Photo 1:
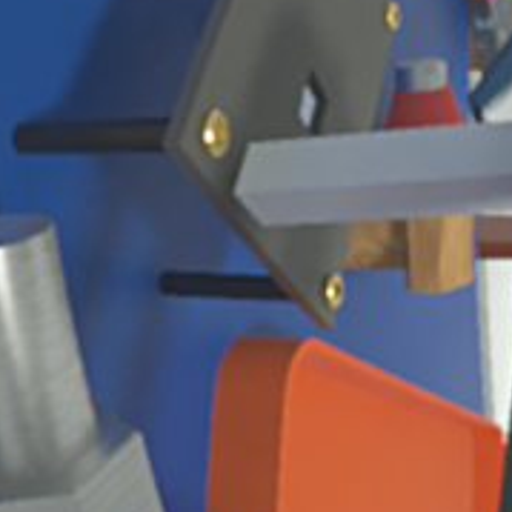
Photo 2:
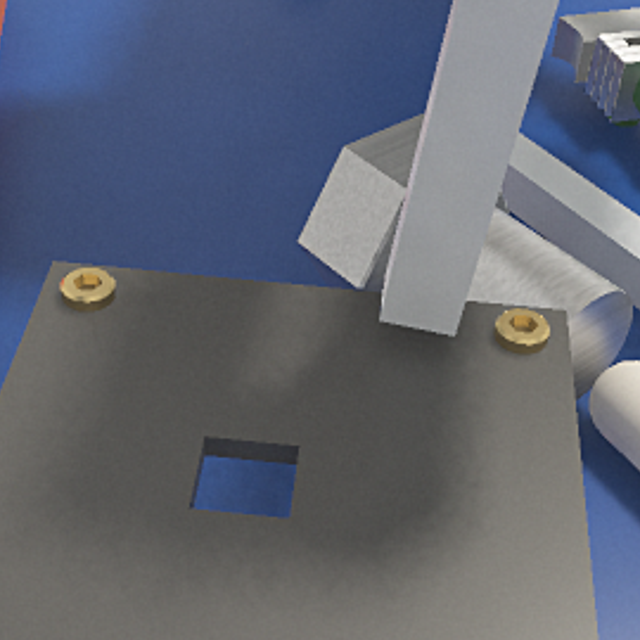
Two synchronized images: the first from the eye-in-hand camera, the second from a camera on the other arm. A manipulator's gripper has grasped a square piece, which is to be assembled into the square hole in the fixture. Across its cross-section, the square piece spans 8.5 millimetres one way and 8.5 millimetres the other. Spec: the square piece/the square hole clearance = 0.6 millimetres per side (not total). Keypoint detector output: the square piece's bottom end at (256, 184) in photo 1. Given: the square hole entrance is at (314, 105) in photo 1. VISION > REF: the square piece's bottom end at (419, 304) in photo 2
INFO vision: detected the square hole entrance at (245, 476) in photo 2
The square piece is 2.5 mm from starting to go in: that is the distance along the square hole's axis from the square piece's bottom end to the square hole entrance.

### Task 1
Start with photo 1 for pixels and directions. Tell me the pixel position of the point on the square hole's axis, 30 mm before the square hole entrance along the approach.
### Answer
(479, 101)
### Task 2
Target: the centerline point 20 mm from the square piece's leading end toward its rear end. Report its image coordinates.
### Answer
(379, 176)
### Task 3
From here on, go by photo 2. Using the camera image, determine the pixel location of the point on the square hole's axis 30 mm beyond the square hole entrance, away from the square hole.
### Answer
(250, 227)
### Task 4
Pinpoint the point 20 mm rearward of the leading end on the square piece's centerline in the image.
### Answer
(461, 153)
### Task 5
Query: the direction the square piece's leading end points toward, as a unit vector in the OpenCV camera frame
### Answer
[-0.15, 0.72, 0.68]
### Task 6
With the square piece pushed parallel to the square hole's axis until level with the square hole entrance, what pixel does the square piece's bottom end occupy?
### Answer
(417, 321)
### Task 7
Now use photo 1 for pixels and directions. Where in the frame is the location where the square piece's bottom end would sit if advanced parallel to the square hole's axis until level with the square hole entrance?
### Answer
(241, 184)
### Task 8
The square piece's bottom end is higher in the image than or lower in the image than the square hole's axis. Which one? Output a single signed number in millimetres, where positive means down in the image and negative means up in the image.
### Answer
12.3
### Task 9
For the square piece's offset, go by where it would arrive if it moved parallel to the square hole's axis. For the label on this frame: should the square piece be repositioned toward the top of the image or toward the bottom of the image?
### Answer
Top
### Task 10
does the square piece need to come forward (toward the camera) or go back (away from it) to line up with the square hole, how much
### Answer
back, 28.2 mm
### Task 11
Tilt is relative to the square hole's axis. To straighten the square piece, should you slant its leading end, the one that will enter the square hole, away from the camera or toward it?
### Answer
toward
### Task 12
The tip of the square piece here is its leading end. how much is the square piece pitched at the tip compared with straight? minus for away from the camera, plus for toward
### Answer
-5°
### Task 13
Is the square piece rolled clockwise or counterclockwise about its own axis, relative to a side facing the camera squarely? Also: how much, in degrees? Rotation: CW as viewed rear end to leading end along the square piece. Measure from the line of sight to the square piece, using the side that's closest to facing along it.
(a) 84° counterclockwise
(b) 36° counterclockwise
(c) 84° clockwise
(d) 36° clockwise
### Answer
d
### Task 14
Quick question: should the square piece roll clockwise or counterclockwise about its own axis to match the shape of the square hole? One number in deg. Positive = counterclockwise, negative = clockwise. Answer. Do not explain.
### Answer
2
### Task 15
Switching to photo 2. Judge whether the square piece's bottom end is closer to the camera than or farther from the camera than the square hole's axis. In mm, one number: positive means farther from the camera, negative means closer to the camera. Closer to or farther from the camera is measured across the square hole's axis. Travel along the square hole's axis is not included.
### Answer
25.9
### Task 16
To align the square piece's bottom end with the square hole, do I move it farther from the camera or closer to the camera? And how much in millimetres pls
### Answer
25.9 mm closer
